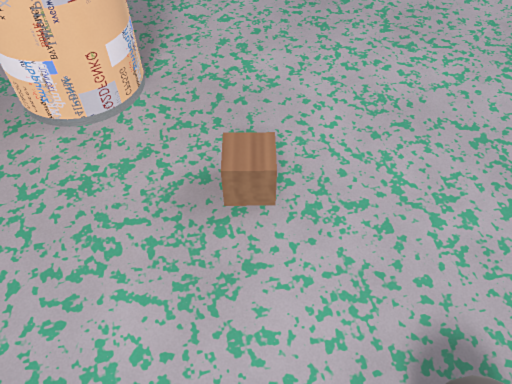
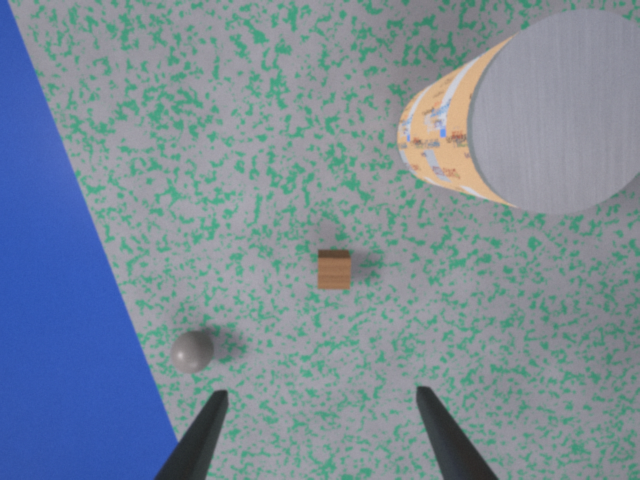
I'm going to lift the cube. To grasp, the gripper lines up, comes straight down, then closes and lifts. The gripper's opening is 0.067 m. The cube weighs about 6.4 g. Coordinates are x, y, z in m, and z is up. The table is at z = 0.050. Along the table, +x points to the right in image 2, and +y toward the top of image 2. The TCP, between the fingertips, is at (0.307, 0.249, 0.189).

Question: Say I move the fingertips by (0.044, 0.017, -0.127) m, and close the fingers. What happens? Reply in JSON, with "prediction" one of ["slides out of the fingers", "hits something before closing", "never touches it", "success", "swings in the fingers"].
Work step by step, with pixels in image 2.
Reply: Open fingertips: (335, 253) and (432, 252)
Their height above the table: 0.012 m
Way in: a finger hits the cube at (335, 262).
Answer: {"prediction": "hits something before closing"}

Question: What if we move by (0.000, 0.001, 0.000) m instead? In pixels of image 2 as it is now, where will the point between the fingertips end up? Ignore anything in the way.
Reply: (322, 394)

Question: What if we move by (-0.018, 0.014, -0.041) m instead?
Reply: (282, 309)

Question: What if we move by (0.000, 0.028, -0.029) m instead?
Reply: (320, 291)

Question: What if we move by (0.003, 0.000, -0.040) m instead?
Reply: (326, 338)

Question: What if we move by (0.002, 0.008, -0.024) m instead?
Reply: (326, 340)

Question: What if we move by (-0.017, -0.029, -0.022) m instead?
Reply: (282, 420)

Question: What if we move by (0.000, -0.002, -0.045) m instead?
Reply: (321, 337)

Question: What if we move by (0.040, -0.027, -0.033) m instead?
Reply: (406, 399)
